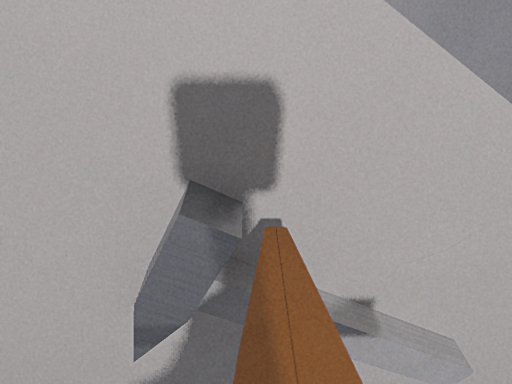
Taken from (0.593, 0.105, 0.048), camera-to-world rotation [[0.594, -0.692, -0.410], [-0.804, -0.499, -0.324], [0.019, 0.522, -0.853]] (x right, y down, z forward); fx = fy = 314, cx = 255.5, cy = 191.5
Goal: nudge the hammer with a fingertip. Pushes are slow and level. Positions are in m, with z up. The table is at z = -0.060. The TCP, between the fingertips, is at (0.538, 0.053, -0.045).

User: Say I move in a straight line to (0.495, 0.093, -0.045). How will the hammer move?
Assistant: It slides, and turns counterclockwise by about 50° (seen from above).

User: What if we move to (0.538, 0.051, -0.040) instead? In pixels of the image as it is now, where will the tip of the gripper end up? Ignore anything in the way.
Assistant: (280, 243)

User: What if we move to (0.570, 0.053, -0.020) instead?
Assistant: (356, 214)

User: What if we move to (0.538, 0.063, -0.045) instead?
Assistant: (252, 219)

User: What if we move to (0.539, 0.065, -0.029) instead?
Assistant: (251, 243)

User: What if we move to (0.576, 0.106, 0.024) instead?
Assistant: (125, 176)

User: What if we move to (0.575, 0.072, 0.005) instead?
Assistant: (342, 225)
